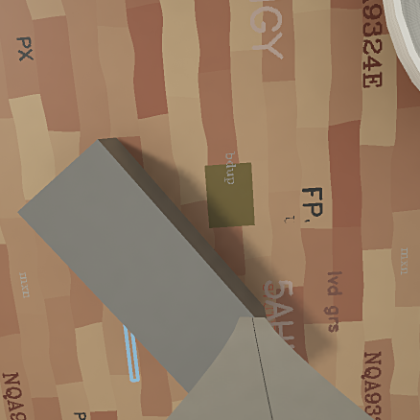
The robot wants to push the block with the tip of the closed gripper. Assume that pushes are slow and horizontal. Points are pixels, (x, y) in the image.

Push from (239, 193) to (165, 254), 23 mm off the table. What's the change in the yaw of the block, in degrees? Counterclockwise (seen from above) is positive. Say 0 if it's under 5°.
0
